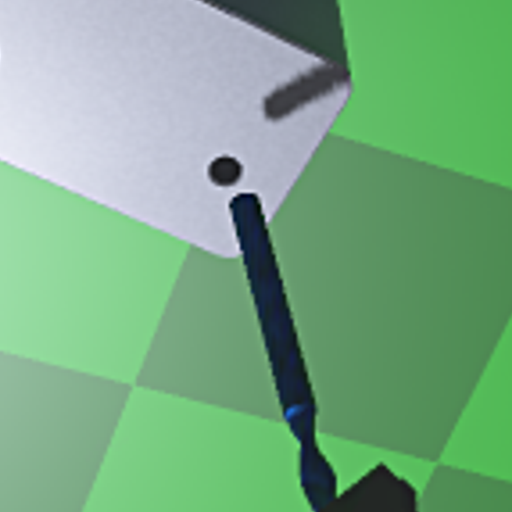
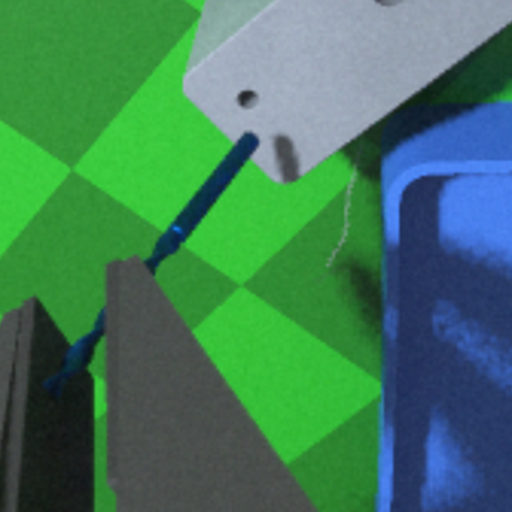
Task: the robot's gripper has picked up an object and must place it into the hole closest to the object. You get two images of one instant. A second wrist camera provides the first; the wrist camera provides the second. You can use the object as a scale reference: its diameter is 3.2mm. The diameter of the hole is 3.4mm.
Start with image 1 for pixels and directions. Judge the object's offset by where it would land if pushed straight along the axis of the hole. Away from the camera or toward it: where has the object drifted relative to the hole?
Toward it
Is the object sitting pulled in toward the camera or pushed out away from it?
Pulled in toward the camera, 1.7 mm.
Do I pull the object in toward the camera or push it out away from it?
Push it out away from the camera, 1.7 mm.
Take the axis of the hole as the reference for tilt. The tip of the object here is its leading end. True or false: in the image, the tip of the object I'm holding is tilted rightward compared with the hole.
False
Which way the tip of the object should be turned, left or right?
It should be turned to the right.
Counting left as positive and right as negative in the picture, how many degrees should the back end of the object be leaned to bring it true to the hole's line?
10.3°
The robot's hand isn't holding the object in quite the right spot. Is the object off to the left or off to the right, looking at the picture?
It's off to the right.
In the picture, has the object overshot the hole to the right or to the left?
It has overshot to the right.
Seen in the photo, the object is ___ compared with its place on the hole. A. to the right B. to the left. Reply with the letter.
A
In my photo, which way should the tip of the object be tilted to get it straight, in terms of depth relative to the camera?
Away from the camera
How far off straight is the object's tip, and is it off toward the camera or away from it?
17.5°, toward the camera
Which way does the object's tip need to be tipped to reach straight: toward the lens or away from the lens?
Away from the lens, by 17.5°.
